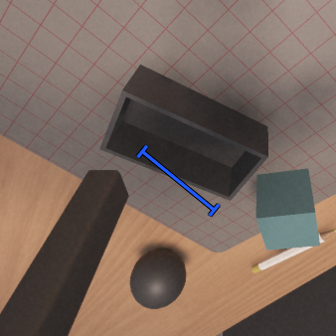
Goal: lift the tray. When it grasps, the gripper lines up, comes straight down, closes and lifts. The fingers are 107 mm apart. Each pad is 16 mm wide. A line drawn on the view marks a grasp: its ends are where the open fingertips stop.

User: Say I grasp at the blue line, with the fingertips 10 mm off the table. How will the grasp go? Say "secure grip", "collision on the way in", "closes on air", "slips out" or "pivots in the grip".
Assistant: closes on air
